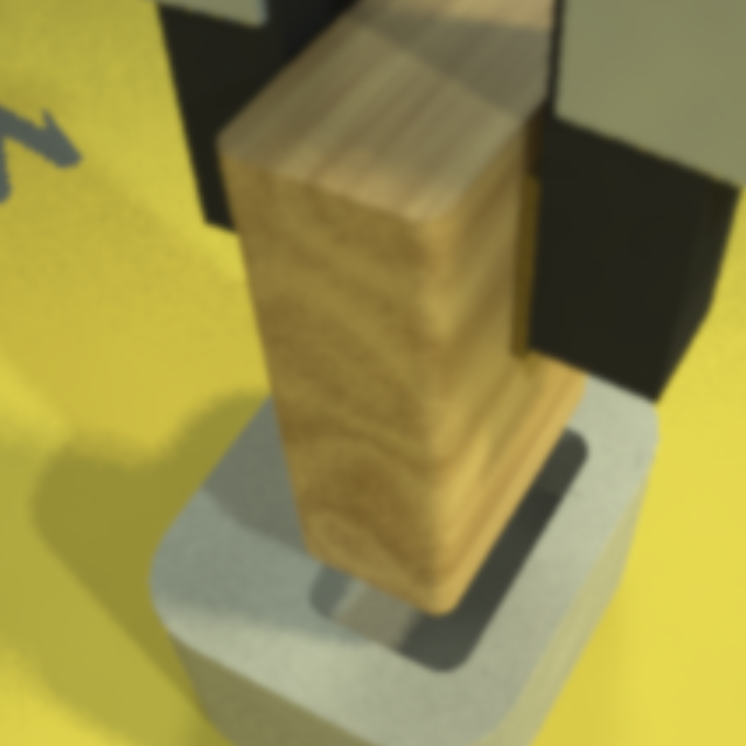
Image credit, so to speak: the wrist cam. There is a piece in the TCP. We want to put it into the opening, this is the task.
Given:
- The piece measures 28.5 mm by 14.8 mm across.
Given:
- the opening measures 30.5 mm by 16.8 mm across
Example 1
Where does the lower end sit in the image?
x=449, y=462
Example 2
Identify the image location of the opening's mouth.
x=453, y=518
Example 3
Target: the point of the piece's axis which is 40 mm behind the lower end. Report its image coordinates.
x=445, y=116
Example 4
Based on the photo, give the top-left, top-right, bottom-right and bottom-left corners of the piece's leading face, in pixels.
x=453, y=327, x=590, y=385, x=445, y=621, x=296, y=549
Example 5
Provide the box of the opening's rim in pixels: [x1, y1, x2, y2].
[297, 377, 598, 682]
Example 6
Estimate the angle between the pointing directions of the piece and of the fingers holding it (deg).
0.4°
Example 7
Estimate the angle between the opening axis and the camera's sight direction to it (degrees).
31.5°
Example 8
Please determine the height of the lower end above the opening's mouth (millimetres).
9.5 mm
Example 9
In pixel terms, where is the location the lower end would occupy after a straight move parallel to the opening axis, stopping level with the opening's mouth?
x=449, y=517
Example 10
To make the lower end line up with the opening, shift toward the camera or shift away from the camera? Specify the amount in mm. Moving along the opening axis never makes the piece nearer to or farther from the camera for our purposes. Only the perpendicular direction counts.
Toward, 0.1 mm
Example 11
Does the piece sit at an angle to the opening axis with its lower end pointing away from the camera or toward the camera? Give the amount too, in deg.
Away, 0.2°
